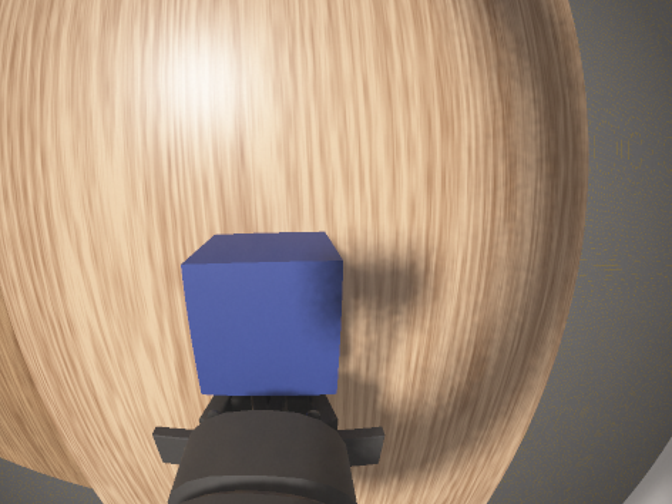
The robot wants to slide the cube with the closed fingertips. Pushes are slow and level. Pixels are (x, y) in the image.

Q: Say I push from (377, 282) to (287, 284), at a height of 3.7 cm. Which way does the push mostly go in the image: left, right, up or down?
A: left

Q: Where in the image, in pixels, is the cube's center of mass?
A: (268, 306)

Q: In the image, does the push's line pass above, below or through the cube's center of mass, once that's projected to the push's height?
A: Above it

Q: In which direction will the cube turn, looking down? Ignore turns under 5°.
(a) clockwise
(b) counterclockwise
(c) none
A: b
